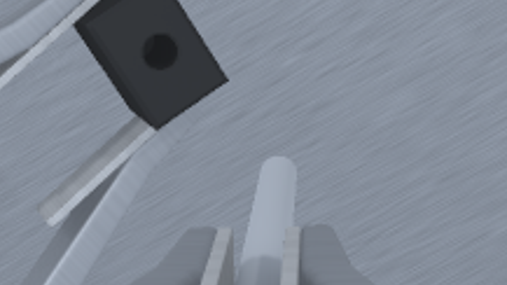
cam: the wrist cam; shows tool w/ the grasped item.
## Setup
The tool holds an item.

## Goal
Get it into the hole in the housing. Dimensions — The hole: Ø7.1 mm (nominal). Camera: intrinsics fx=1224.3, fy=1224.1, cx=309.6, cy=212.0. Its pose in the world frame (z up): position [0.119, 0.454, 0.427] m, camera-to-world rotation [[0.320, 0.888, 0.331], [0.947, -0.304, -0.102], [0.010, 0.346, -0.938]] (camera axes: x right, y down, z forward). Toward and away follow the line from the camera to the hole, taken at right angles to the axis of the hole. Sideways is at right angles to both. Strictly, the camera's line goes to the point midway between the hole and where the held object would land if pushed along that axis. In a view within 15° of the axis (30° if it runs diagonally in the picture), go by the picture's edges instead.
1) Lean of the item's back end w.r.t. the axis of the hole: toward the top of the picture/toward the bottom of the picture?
down

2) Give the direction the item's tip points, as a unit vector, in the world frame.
[0.12, -0.02, -0.99]

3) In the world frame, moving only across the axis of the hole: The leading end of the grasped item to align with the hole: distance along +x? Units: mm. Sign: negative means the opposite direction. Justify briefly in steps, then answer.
Move toward the bottom of the picture ≈ -8.5 mm, along [0.61, -0.75, 0.26]
Move to the far side ≈ -24.6 mm, along [0.79, 0.58, -0.20]
x: -8.5 × 0.61 + -24.6 × 0.79 = -24.6 mm
So: -24.6

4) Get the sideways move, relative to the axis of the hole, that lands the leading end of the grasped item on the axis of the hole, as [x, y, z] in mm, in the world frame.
[-24.7, -7.8, 2.7]

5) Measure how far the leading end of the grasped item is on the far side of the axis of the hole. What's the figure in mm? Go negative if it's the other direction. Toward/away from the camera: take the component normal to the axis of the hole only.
24.6

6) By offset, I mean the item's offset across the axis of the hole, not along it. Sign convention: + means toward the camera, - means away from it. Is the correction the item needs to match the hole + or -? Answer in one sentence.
The correction is +.

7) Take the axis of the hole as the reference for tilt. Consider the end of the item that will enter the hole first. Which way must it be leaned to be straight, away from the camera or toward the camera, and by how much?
Toward the camera, 17°

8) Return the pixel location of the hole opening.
(161, 52)

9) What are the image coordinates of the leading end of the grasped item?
(278, 173)

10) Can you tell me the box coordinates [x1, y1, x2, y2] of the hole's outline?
[143, 34, 178, 70]

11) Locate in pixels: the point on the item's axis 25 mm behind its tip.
(274, 203)

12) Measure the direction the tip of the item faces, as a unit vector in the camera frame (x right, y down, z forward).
[0.00, -0.23, 0.97]

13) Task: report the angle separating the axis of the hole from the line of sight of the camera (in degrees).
13

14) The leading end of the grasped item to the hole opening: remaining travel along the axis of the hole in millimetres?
Hard to tell when looking along the axis: probably 23 to 49 mm. A look from the side would help.

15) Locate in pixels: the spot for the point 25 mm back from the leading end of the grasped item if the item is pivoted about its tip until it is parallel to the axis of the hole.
(322, 202)

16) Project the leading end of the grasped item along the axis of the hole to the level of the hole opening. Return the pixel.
(240, 148)
